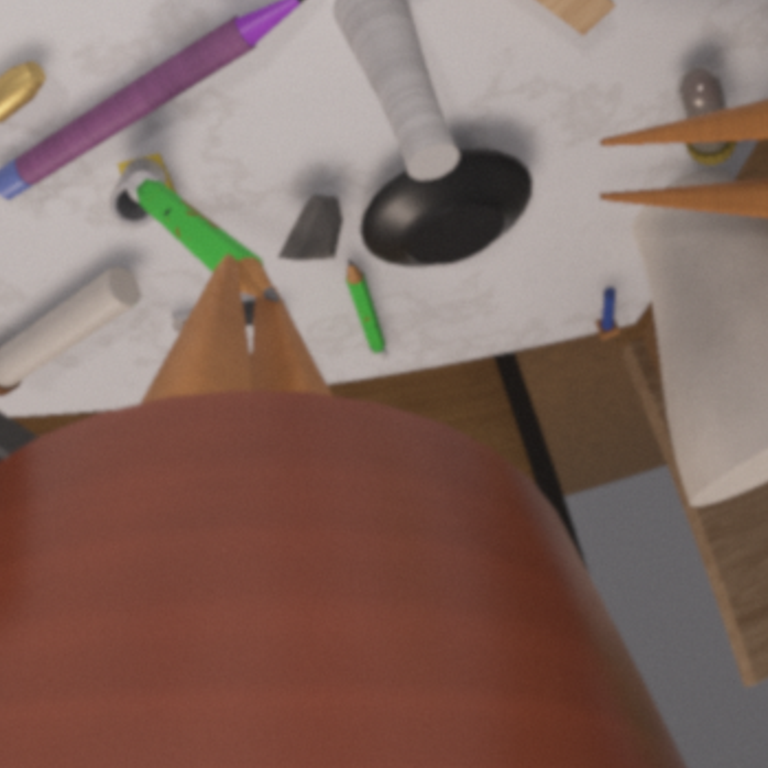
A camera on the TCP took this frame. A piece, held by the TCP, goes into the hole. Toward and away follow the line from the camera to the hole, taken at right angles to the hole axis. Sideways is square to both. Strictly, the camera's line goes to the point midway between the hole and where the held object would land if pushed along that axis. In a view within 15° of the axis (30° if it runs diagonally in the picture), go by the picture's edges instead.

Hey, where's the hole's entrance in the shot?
(133, 205)
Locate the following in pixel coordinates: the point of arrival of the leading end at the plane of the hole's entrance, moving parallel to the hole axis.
(144, 175)
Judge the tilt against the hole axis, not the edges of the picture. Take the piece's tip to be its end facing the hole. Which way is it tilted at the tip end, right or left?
left
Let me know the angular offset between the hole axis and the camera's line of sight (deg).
19.5
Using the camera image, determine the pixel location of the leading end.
(140, 184)
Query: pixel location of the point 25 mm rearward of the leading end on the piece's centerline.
(162, 203)
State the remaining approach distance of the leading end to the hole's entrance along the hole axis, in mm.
10.4 mm
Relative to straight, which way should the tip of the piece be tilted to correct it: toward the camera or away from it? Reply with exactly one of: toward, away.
toward
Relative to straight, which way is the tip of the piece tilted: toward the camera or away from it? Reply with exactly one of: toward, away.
away
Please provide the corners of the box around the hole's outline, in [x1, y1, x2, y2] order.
[116, 188, 150, 221]
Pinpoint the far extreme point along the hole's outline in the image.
(127, 220)
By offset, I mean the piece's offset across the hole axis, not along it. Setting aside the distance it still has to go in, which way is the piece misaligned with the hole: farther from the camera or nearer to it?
Nearer
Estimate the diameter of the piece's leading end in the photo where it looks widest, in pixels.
23
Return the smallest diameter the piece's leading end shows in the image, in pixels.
22
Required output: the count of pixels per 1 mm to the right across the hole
3.0
